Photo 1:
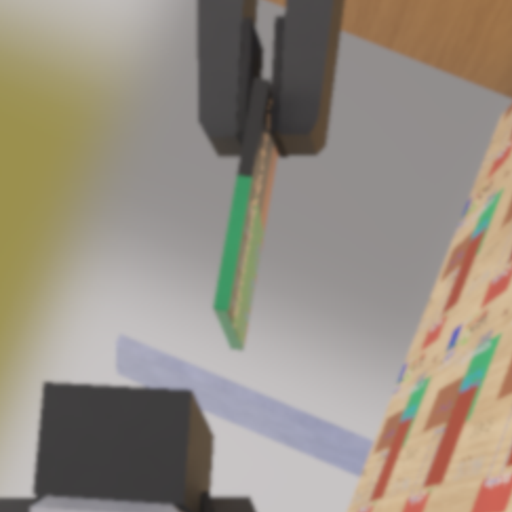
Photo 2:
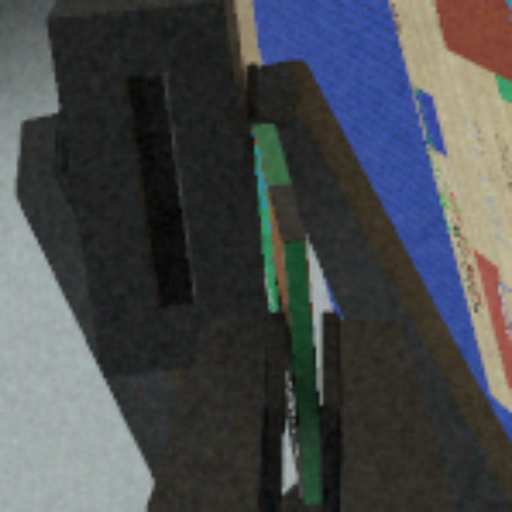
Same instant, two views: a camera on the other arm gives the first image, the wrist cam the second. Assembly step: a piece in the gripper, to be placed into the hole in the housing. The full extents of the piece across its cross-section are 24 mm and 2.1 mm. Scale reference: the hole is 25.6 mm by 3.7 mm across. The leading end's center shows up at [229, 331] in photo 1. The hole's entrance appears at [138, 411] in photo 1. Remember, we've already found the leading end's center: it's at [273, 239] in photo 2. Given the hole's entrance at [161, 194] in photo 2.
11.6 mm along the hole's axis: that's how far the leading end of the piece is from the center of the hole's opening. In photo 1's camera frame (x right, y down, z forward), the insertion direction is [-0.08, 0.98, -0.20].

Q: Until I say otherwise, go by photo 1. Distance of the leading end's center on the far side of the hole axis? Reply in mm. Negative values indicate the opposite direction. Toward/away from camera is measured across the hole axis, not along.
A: -3.0

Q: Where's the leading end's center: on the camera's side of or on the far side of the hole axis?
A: Camera's side

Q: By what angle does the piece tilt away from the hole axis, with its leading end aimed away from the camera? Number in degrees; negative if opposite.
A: 1

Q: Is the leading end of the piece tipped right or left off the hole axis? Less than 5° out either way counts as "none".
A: Left

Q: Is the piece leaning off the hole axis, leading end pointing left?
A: Yes

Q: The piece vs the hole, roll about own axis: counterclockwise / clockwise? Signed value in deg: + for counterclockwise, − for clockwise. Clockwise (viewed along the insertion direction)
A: -2

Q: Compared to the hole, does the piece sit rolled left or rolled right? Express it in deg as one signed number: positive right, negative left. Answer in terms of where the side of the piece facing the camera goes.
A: -2

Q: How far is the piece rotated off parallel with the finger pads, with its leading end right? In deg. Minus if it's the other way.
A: -6

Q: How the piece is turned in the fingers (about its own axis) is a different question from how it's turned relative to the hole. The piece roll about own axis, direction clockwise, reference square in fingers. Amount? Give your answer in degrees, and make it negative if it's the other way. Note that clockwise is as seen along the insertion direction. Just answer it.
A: -5

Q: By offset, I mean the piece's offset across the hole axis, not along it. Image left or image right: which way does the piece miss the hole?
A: Image right

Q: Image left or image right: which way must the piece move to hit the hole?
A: Image left

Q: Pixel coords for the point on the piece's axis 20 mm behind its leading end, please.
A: [253, 194]

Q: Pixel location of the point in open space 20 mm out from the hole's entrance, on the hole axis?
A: [149, 272]

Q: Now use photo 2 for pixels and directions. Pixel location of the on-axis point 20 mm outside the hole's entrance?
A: [143, 266]

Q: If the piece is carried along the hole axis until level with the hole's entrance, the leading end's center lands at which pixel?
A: [275, 199]

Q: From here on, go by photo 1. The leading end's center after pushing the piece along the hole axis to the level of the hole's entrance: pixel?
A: [223, 414]
